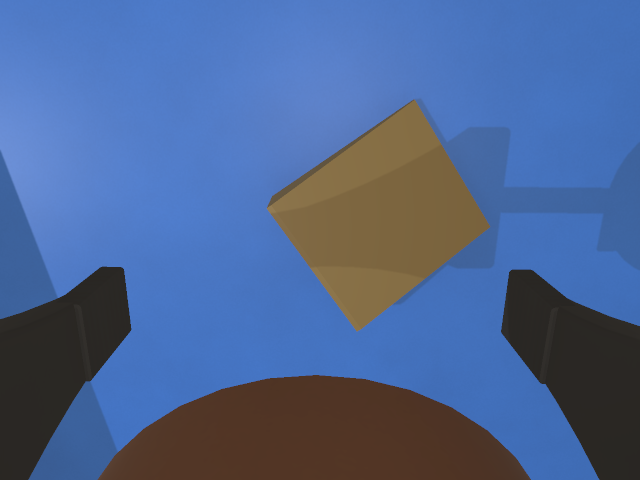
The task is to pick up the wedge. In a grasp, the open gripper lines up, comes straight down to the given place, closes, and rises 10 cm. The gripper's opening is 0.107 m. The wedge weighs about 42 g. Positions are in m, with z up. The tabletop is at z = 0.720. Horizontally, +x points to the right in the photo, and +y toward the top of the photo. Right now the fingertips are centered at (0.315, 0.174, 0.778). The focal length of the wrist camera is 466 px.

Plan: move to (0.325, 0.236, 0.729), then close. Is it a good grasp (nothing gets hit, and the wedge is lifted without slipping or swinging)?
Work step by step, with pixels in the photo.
Open fingertips: (191, 76) and (499, 79)
Their height above the table: 0.009 m
Way in: clear.
Between the pads: nothing. They close 0.005 m short of it.
Answer: No.
